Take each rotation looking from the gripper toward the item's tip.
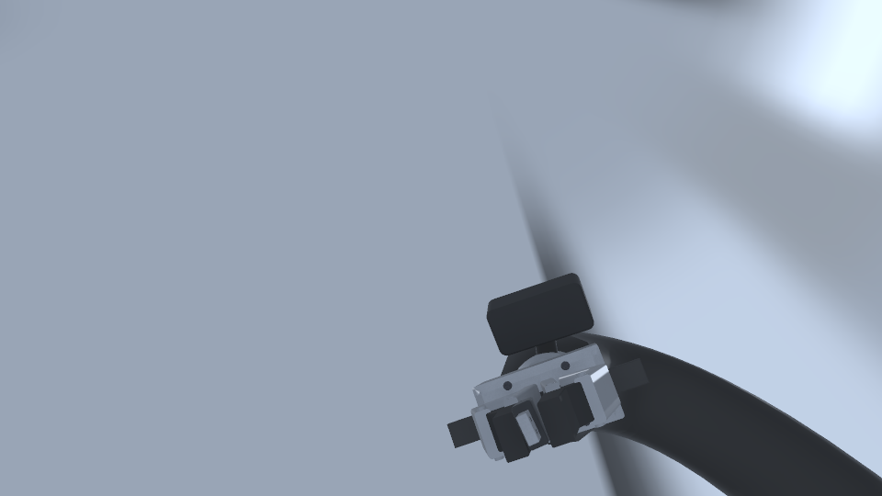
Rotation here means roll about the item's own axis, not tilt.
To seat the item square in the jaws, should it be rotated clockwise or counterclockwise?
Counterclockwise
